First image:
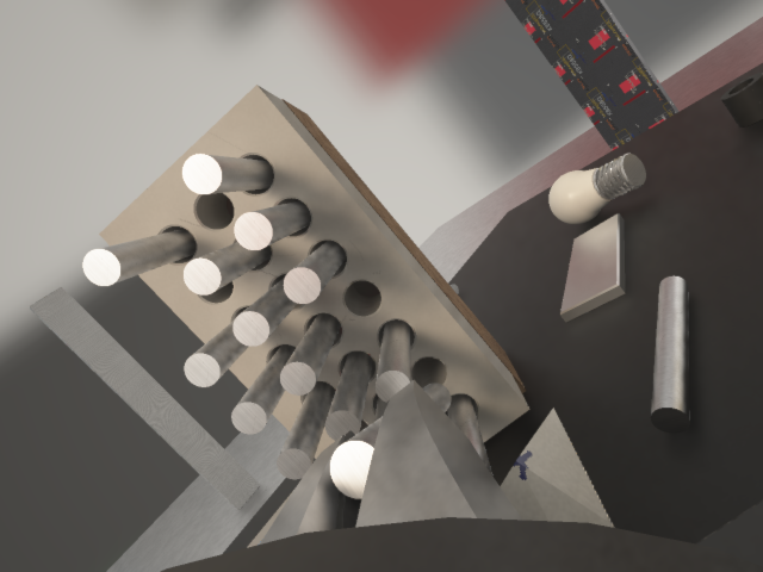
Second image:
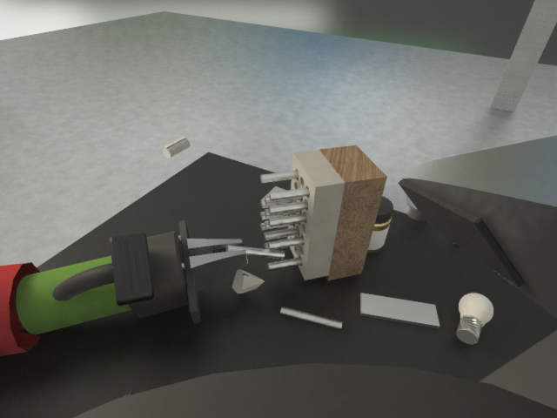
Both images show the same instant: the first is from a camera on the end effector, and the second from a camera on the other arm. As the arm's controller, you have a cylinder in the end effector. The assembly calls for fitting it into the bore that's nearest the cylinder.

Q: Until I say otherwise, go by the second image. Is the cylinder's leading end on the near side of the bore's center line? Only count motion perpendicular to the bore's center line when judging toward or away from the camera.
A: yes
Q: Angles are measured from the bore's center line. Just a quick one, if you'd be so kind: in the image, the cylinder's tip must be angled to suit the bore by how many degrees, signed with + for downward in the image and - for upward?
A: -15°
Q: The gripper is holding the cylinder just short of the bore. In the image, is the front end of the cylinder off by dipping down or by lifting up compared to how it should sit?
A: down
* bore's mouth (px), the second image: (301, 250)
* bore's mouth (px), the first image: (429, 374)
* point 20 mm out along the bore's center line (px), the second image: (281, 254)
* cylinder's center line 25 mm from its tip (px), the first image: (410, 421)
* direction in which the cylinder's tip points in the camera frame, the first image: [0.25, 0.04, 0.97]
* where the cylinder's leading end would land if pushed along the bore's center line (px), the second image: (302, 251)
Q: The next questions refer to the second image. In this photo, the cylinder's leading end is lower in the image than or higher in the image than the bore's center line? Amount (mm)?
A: 0.6 mm lower
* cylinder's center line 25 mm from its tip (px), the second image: (258, 252)
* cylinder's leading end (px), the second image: (282, 254)
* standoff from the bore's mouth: 19.4 mm
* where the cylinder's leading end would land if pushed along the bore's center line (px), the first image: (431, 367)
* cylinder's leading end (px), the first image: (435, 398)
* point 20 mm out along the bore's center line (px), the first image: (432, 407)
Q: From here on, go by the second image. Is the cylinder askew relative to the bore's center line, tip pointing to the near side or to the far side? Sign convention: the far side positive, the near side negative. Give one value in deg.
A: 15
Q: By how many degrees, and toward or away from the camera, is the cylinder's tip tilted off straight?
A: 15 degrees, away from the camera.
